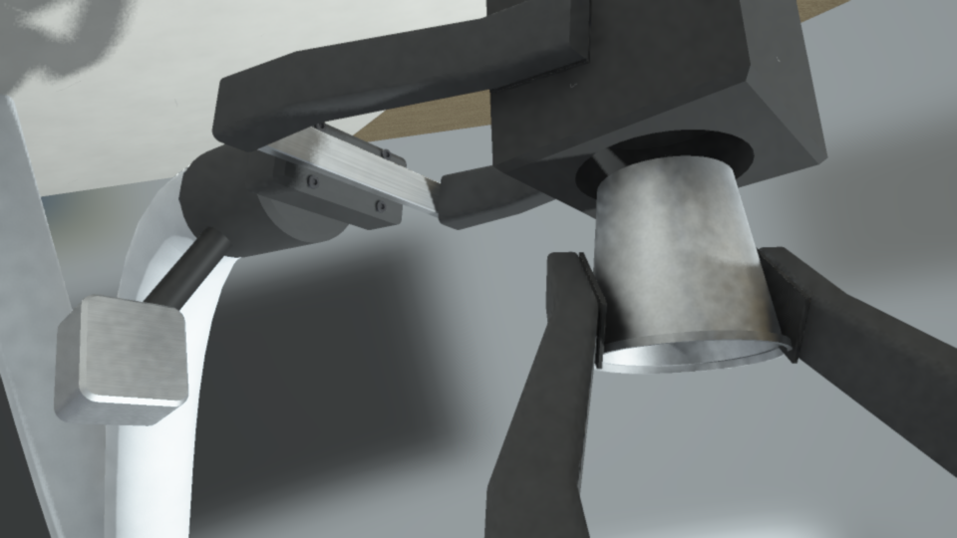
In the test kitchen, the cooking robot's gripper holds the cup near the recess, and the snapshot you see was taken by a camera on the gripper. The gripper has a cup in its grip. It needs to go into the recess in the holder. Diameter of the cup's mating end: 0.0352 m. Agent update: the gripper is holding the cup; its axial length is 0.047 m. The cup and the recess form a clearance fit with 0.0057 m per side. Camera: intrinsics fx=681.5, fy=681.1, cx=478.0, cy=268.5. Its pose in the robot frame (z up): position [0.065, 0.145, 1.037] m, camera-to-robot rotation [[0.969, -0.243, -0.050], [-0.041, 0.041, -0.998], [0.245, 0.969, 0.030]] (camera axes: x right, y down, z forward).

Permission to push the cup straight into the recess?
Yes. It's lined up and straight, so slide it straight in.
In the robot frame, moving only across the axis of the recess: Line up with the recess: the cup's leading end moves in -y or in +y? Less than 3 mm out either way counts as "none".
none
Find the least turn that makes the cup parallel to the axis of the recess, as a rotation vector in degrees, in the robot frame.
[0, 0, 0]
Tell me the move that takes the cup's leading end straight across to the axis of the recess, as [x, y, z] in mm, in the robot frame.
[0.0, 0.1, 0.0]
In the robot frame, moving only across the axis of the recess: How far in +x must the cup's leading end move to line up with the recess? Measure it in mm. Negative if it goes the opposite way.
0.0
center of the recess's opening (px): [662, 171]
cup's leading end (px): [663, 185]
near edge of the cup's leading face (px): [660, 158]
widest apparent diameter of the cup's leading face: 137 px
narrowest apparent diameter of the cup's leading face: 51 px
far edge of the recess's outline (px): [665, 203]
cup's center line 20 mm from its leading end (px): [672, 256]
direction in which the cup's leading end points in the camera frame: [-0.03, -0.96, 0.30]
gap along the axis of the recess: 4.1 mm
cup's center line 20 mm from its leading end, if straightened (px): [672, 256]
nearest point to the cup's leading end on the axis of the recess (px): [663, 185]
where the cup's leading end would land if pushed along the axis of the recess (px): [662, 171]
